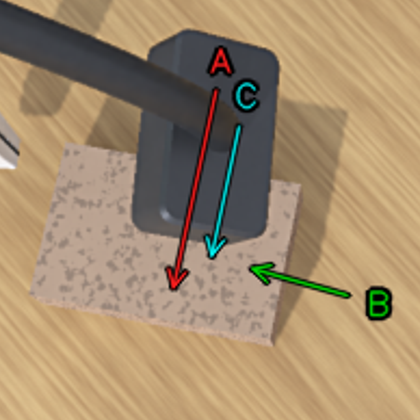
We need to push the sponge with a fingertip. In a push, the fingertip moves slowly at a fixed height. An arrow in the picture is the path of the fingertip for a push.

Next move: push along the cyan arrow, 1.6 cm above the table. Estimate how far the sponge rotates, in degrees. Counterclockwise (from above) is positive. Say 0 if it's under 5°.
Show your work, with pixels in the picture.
The push goes from (239, 126) to (211, 255).
In the picture, it goes mostly down.
The center of mass is at (170, 244).
The push's line passes right of the center of mass.
Pushing down, right of the center of mass, turns it clockwise.
Answer: -25
